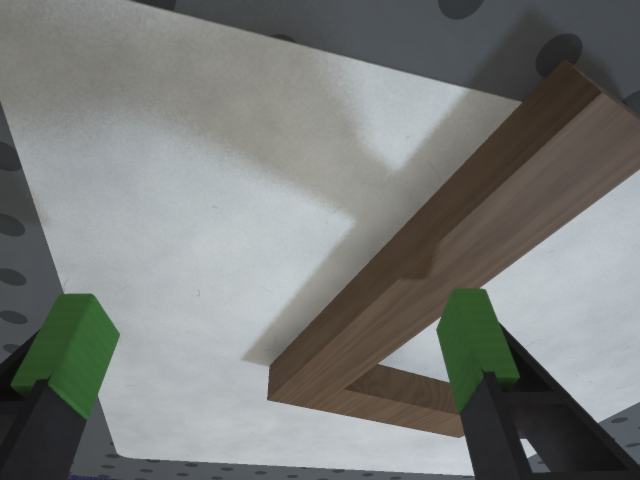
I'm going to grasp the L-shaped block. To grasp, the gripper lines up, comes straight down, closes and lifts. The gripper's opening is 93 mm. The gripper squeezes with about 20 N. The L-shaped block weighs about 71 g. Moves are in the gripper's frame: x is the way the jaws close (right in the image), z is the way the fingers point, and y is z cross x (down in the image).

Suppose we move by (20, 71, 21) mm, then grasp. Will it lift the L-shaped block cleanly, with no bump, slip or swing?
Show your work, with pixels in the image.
Open fingertips: (230, 366) and (439, 362)
Their height above the table: 11 mm
Way in: clear.
The fingers overlap it by 7 mm from their tips.
Width at the pads: 38 mm
Once gripped, the pads press on it about 5° from head-on.
Weight: about 71 g
Center of mass: (400, 342), 36 mm horizontally from the middle of where it's gripped
The pads can hold that.
Answer: Yes.

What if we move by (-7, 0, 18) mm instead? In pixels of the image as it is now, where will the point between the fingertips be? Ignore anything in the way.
(257, 264)

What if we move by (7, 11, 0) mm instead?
(302, 333)

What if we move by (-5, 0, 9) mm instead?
(261, 287)

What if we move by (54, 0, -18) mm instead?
(488, 369)

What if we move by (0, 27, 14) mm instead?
(284, 323)
